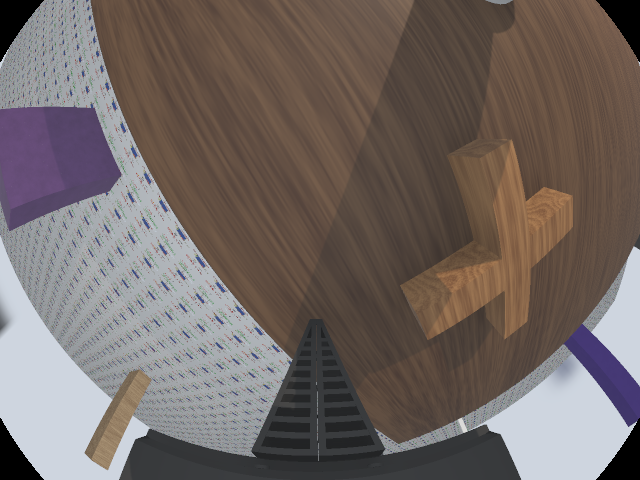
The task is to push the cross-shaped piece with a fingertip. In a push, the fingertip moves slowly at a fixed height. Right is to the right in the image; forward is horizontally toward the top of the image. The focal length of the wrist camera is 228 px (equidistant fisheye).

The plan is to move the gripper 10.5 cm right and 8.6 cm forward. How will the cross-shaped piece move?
It slides, and turns clockwise by about 25° (seen from above).
